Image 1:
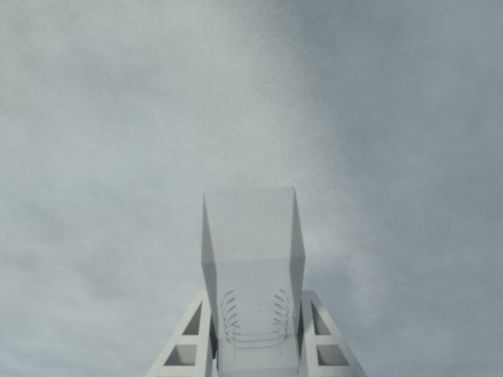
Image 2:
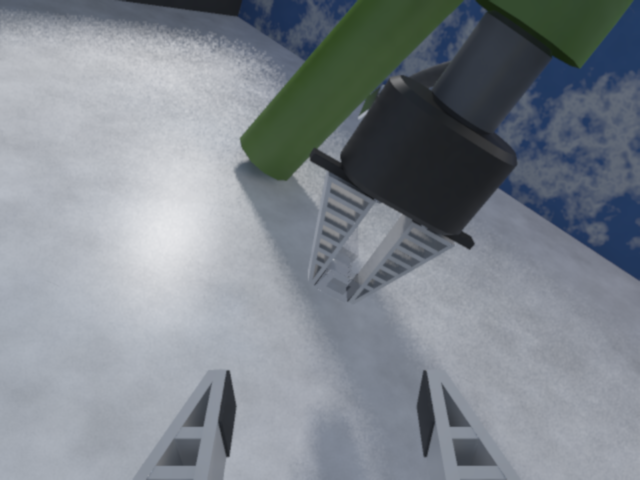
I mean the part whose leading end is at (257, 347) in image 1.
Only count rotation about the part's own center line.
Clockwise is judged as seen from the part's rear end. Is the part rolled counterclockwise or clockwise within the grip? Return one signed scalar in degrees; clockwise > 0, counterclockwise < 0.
-3
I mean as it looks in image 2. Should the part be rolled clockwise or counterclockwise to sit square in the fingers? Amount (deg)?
Counterclockwise, 3 deg
